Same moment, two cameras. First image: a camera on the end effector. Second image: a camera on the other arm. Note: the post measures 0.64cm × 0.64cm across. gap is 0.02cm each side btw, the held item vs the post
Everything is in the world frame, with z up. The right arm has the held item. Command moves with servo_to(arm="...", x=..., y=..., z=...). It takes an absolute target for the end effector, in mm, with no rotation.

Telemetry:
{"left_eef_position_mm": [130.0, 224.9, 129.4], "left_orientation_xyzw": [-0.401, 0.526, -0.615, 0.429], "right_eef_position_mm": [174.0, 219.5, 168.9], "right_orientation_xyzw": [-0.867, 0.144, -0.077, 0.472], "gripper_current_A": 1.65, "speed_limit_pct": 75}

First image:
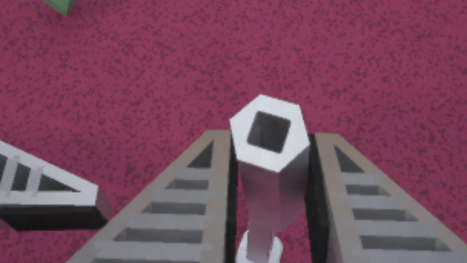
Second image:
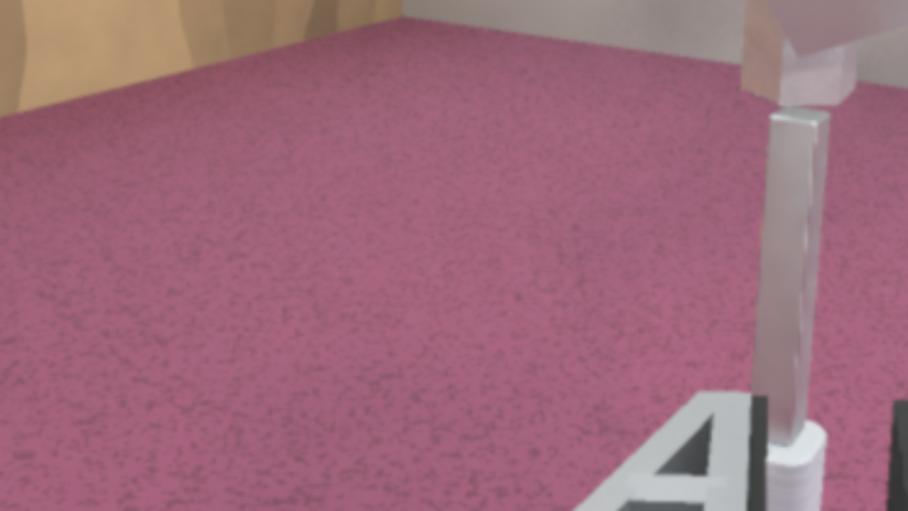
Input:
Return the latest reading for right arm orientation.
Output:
[-0.867, 0.144, -0.077, 0.472]

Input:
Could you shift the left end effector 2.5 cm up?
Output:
servo_to(arm="left", x=130.0, y=224.9, z=154.4)
